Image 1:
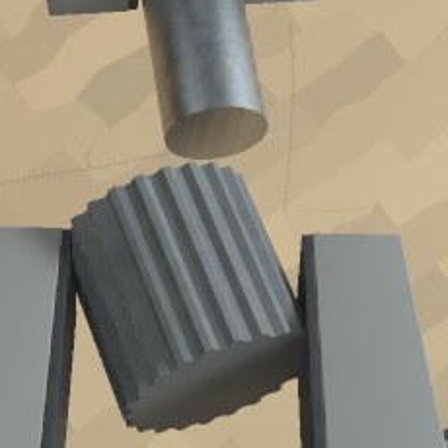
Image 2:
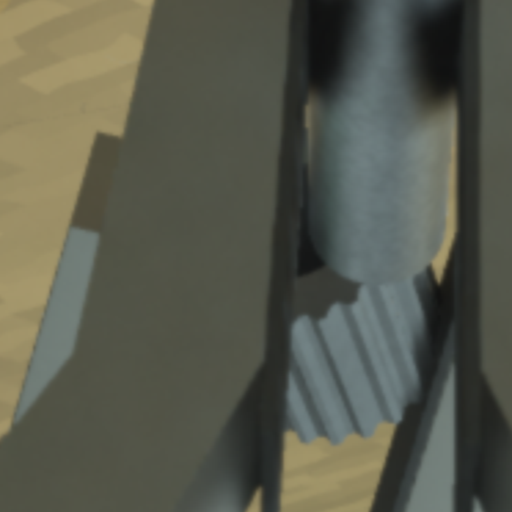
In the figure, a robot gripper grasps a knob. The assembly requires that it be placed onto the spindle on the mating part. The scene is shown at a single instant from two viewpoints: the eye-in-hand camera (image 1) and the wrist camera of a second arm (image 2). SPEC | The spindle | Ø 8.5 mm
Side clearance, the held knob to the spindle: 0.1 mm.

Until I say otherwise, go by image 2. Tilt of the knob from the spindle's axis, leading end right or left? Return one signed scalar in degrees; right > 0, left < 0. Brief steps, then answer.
Leading end at [290, 220]
10 mm back along its center line: [322, 301]
If it were straight, that would be at [291, 299]
The difference has a component of 30.8 px right
At about 14.72 px/mm, that's 30.8 / 14.72 = 2.1 mm
Its back end leans asin(2.1 / 10) = 12° that way, so its leading end points left
Final answer: -12

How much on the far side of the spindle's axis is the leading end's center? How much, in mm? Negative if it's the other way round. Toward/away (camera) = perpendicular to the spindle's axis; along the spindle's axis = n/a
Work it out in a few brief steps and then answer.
Image 2: leading end at [290, 220], spindle at [377, 224]
Image 1: leading end at [152, 216], spindle at [216, 133]
Let g be the gap along the axis, d the offset away from image 2's camera, and s the offset to the right in image 2
s ≈ -5.5 mm
In image 2 it looks 0.0 mm out along the axis: 0.52 g - 0.85 d - 0.03 s = 0.0
In image 1 it looks 5.7 mm out along the axis: 0.88 g + 0.47 d + 0.12 s = 5.7
Solving: g = 5.4 mm, d = 3.5 mm
Final answer: 3.5

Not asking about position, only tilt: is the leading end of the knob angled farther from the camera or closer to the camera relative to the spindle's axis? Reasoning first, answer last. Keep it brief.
Leading end at [290, 220]
10 mm back along its center line: [322, 301]
If it were straight, that would be at [291, 299]
The difference has a component of 4.1 px closer to the camera
At about 13.13 px/mm, that's 4.1 / 13.13 = 0.3 mm
Its back end leans asin(0.3 / 10) = 2° that way, so its leading end points farther from the camera
Final answer: Farther
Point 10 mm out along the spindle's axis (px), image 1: [236, 244]
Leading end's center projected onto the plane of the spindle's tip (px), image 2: [289, 174]
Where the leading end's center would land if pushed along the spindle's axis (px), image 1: [143, 158]
